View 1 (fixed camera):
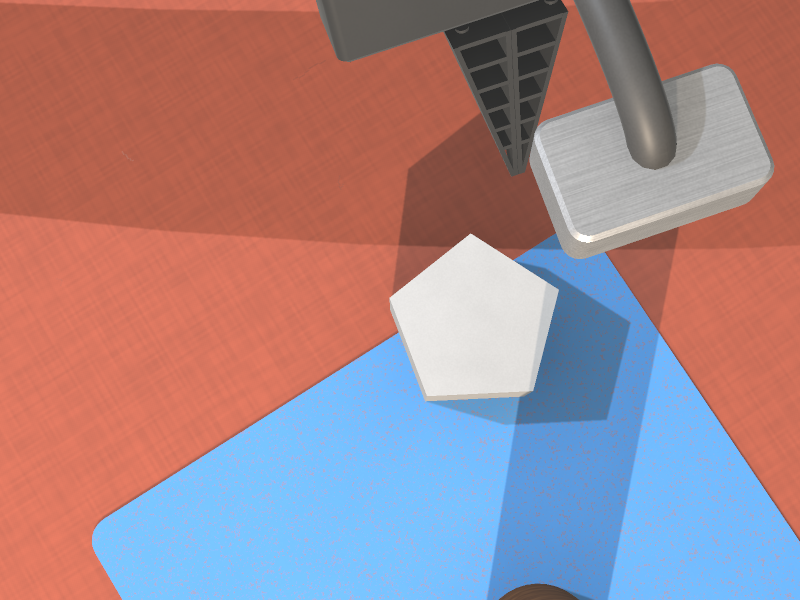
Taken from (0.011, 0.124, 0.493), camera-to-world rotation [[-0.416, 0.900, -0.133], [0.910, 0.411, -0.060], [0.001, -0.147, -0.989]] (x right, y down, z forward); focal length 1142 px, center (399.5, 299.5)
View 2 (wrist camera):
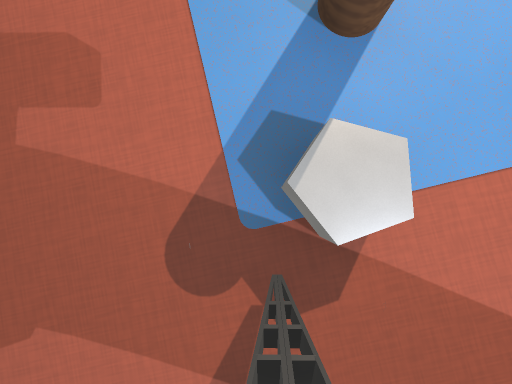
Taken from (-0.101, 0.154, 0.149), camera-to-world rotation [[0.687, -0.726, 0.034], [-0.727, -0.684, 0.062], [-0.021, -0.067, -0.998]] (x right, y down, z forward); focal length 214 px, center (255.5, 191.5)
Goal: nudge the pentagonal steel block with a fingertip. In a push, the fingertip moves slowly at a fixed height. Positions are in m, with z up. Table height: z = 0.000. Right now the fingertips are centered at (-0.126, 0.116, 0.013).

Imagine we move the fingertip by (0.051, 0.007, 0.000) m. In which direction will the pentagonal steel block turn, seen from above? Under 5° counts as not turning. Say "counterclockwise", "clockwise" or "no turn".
no turn

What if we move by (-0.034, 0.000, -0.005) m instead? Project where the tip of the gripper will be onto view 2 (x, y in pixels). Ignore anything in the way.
(239, 314)

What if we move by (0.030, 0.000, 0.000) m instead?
(309, 242)

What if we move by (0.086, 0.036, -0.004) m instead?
(325, 141)

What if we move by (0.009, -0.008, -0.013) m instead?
(292, 269)

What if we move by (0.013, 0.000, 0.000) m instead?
(291, 262)
